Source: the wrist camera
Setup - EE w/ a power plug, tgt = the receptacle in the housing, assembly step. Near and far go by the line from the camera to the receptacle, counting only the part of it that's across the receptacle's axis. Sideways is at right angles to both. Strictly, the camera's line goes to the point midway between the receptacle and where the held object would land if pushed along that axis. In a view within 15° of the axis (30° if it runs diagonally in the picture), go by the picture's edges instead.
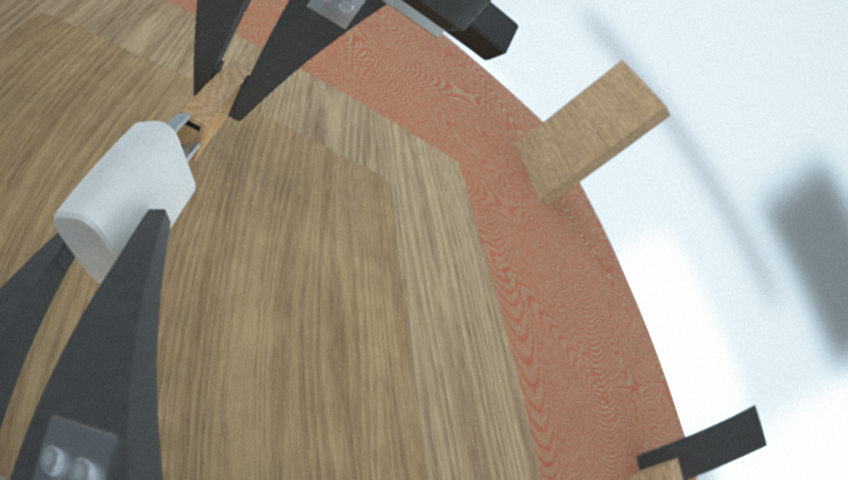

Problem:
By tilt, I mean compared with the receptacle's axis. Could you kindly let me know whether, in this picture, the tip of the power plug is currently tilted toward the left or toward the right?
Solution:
The tip is tilted toward the right.
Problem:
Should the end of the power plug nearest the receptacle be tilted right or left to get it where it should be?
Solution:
left
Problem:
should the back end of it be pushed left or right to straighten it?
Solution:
right
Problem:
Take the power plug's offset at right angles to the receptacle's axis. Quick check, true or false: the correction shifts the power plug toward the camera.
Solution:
False
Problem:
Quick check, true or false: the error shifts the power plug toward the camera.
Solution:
True
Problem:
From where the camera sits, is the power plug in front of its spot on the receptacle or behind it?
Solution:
in front
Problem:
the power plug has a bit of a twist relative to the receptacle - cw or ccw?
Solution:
ccw
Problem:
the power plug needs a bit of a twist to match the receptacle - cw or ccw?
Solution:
cw
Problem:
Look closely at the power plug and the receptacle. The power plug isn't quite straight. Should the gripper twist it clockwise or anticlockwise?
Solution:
clockwise
